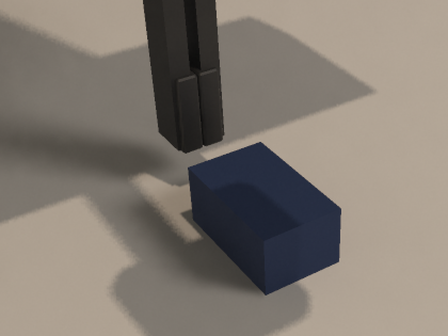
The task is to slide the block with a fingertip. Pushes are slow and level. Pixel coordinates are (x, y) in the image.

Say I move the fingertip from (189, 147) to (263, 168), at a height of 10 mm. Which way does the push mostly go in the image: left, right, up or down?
right

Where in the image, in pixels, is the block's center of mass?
(263, 214)

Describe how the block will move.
It slides, and turns clockwise by about 15° (seen from above).
